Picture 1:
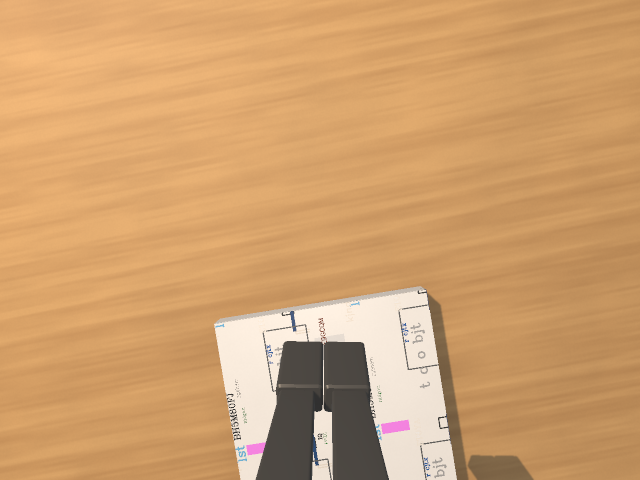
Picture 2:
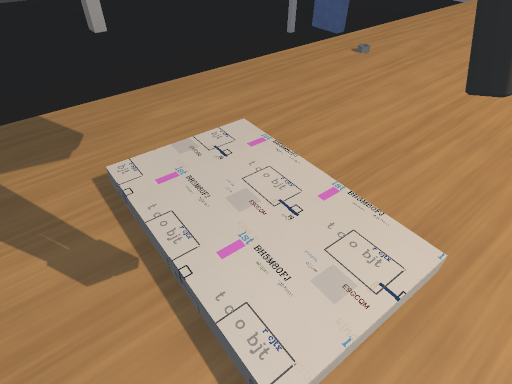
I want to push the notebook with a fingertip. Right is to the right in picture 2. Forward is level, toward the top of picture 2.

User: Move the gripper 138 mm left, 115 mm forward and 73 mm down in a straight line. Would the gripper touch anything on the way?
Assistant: No.
